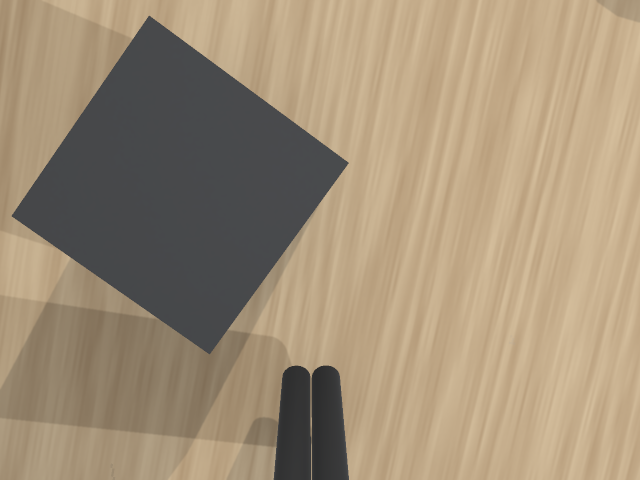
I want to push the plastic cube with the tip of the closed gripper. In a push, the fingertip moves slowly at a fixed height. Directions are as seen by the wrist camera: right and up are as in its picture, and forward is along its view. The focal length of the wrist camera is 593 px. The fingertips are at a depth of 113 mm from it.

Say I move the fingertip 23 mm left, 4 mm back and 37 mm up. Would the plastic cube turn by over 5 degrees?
Yes

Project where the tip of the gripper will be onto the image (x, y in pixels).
[185, 219]

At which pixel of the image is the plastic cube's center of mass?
[202, 188]
